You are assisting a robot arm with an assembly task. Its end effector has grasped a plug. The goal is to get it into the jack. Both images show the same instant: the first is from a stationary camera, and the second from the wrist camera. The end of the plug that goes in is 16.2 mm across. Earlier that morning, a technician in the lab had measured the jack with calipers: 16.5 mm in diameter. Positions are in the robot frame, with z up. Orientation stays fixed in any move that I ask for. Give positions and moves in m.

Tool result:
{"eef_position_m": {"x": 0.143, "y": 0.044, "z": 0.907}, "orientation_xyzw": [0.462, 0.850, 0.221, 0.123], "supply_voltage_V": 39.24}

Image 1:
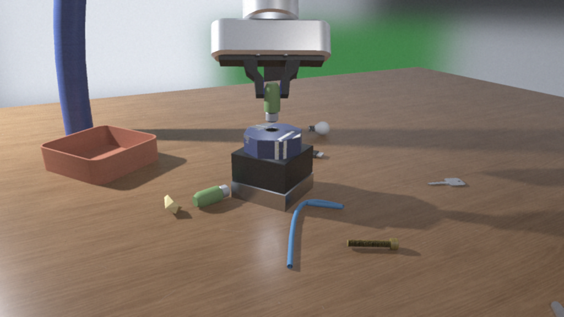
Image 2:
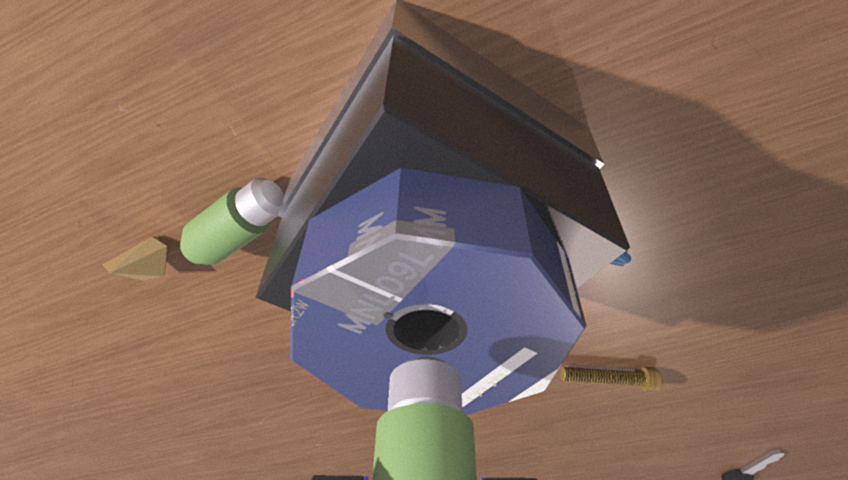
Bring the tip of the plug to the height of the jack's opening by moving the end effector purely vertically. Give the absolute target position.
{"x": 0.143, "y": 0.044, "z": 0.896}
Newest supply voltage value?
39.24 V
